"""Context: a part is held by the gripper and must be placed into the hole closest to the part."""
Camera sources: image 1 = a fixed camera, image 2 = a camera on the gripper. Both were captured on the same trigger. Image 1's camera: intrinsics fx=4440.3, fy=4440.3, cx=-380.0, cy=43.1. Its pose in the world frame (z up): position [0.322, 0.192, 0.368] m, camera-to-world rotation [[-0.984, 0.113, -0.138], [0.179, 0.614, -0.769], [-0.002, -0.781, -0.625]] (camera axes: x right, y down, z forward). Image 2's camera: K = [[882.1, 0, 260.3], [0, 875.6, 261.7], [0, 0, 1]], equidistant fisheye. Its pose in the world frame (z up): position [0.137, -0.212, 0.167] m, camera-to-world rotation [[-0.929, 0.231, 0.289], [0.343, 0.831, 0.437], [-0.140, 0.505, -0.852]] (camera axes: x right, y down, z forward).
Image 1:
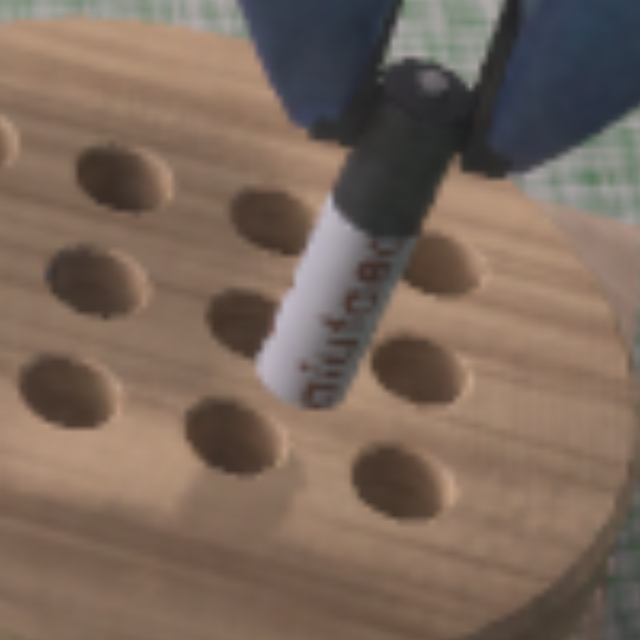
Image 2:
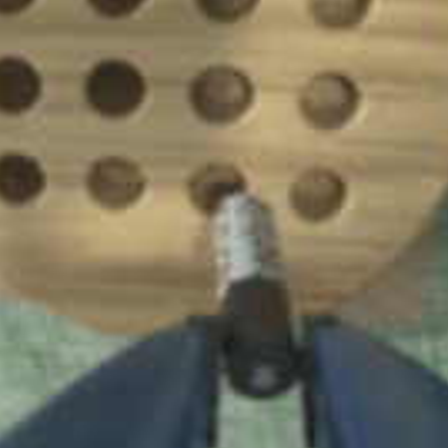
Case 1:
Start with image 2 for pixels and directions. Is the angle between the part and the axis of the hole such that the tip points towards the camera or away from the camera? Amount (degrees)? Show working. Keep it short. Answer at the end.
If it were straight, the part would be seen about 28° from end-on
It's seen about 28° from end-on
Its back end leans 28 - 28 = 0°
Final answer: 0 deg

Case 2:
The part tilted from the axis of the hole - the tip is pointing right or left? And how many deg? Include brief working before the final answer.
Tip at (244, 219)
30 mm back along its center line: (256, 315)
If it were straight, that would be at (241, 315)
The difference has a component of 14.8 px right
At about 6.79 px/mm, that's 14.8 / 6.79 = 2.2 mm
Its back end leans asin(2.2 / 30) = 4° that way, so its tip points left
Final answer: left, 4 deg
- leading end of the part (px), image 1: (302, 378)
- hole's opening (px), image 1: (235, 435)
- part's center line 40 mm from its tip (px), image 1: (417, 117)
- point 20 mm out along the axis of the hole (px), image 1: (276, 309)
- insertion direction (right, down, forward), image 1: [-0.13, 0.75, 0.65]
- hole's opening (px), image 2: (218, 191)
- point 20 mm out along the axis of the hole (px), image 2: (213, 244)
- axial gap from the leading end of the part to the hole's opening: 10.9 mm
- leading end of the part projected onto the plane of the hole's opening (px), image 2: (245, 191)
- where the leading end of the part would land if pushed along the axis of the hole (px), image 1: (279, 446)
